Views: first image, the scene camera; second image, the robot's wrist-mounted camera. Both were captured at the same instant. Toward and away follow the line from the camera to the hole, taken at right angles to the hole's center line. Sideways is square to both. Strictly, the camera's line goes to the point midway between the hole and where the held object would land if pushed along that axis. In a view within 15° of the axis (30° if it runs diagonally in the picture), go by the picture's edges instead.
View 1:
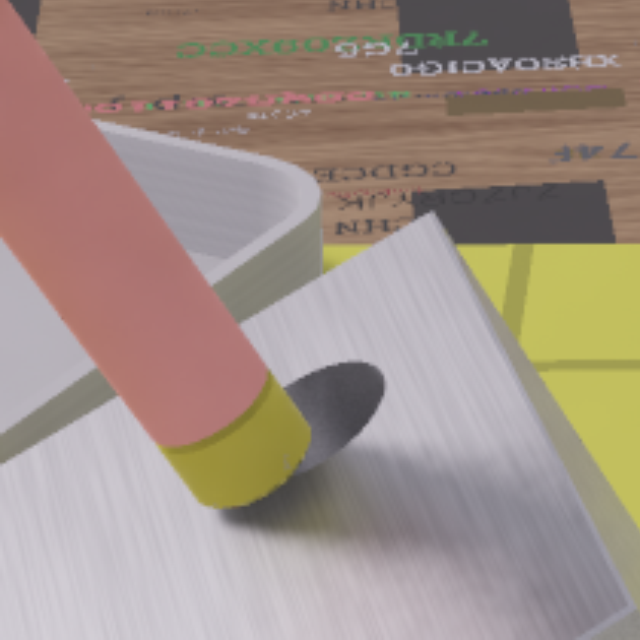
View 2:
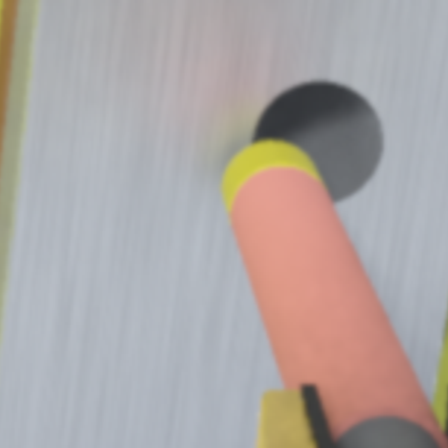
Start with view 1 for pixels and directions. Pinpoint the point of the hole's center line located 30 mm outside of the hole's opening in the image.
(142, 184)

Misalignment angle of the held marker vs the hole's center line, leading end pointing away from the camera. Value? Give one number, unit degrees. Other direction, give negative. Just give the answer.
0

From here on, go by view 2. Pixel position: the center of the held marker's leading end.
(269, 184)

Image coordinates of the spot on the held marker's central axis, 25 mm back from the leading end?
(305, 274)

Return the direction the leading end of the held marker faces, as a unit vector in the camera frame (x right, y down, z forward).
[0.00, -0.19, 0.98]

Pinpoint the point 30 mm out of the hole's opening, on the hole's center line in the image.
(371, 245)

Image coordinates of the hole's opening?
(317, 143)

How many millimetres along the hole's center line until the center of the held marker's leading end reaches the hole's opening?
1 mm

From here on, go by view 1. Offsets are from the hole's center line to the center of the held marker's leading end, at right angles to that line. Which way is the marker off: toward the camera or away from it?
Toward the camera, 4 mm.

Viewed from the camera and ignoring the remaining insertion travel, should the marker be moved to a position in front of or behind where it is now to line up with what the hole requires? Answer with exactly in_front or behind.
behind

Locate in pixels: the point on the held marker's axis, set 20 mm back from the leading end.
(145, 313)

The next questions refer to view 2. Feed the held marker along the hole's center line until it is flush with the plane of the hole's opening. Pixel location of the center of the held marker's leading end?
(267, 180)

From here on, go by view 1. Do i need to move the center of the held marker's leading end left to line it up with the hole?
No

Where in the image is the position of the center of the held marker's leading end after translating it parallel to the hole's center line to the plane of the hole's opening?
(265, 479)

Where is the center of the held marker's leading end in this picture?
(258, 468)

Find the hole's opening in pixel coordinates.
(308, 420)
